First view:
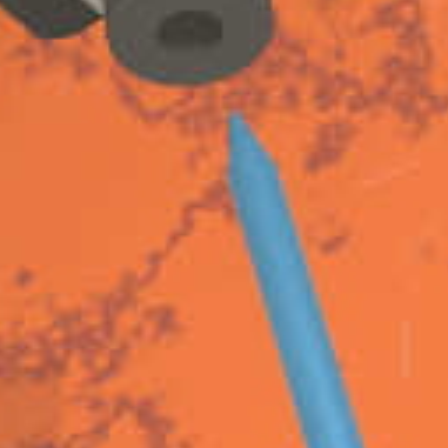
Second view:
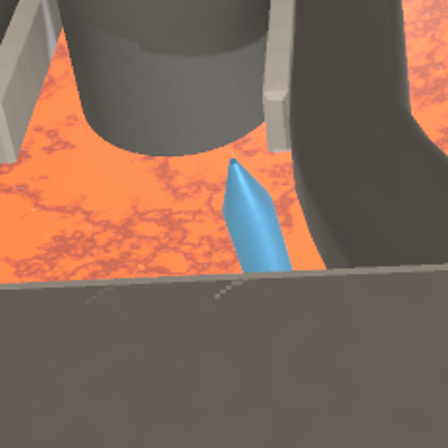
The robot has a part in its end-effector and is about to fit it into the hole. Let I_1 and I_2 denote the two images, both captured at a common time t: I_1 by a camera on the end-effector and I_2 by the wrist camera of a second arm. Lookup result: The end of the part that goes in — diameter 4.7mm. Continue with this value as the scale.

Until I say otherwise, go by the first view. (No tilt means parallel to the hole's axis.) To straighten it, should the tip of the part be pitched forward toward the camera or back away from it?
The tip should be pitched back away from the camera.

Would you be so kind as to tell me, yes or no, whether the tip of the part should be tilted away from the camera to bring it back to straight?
Yes

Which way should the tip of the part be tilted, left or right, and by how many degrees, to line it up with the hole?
Right, 9 degrees

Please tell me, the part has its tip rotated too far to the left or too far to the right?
Too far to the left.

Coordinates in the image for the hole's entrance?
x=190, y=33

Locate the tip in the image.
x=233, y=112

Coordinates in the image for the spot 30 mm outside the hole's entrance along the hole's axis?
x=215, y=291

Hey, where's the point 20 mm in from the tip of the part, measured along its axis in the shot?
x=289, y=295

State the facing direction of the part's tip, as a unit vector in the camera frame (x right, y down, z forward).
[-0.22, -0.89, 0.39]

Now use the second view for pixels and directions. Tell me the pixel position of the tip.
x=232, y=161

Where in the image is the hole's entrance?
x=185, y=89

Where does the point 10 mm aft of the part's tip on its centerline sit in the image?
x=253, y=224

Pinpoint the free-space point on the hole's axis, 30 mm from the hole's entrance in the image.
x=223, y=327

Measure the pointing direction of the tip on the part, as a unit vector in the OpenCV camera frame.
[-0.09, -0.71, -0.70]

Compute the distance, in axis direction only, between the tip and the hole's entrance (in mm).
10.1

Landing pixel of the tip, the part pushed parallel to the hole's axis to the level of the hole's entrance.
x=220, y=72

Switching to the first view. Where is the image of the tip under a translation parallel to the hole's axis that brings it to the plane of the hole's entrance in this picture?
x=224, y=30

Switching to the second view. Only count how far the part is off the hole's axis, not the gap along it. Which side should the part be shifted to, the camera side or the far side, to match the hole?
The camera side, 1.4 mm.

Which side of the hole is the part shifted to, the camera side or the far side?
The far side, 1.4 mm.
